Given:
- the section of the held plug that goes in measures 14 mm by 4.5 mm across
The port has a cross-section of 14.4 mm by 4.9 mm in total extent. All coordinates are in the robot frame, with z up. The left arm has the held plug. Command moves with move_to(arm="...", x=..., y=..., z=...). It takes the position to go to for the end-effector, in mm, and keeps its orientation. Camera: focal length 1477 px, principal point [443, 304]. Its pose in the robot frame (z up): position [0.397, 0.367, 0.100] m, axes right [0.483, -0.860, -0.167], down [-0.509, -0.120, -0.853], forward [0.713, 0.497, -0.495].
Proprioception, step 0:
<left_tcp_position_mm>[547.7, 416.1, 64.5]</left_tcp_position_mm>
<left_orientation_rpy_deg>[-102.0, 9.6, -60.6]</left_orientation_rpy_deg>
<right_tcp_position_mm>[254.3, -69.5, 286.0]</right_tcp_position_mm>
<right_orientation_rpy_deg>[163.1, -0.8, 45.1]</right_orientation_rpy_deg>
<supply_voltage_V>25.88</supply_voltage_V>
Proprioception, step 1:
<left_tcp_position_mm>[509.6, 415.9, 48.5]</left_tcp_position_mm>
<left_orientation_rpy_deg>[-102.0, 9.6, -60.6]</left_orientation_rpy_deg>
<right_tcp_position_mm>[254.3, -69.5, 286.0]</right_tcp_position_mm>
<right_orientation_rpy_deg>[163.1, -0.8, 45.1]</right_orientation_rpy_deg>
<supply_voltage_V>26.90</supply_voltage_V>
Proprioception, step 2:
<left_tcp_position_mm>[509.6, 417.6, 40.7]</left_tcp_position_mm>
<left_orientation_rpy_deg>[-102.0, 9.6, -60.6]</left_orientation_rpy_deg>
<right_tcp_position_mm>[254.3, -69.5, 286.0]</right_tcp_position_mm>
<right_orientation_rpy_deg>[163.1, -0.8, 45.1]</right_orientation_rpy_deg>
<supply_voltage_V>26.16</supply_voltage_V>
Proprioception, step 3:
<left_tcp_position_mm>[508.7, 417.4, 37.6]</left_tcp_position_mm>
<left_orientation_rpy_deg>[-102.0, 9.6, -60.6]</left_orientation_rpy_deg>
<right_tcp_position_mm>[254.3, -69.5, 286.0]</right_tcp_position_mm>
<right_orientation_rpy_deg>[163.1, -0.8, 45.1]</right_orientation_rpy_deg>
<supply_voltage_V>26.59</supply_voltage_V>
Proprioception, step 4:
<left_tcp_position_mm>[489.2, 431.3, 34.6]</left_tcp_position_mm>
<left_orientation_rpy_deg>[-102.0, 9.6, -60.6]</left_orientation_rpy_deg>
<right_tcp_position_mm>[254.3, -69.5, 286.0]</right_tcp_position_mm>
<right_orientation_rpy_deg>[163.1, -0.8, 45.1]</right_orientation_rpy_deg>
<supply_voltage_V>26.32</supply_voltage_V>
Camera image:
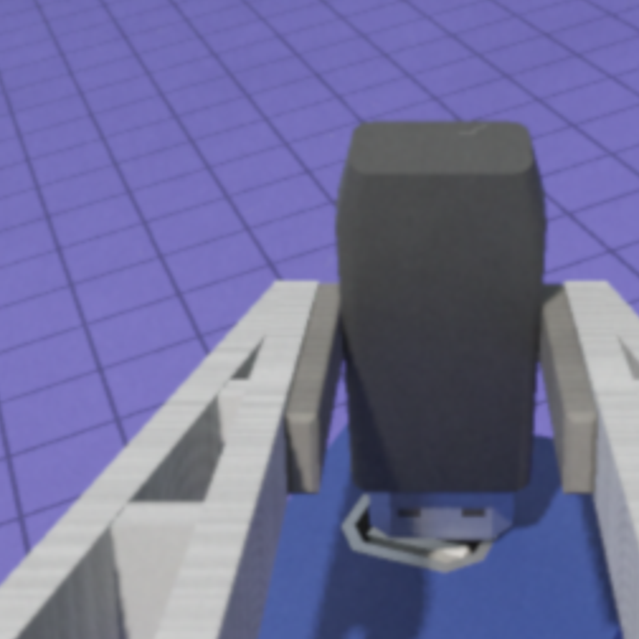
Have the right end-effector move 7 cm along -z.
move_to(arm="right", x=254.3, y=-69.5, z=216.0)
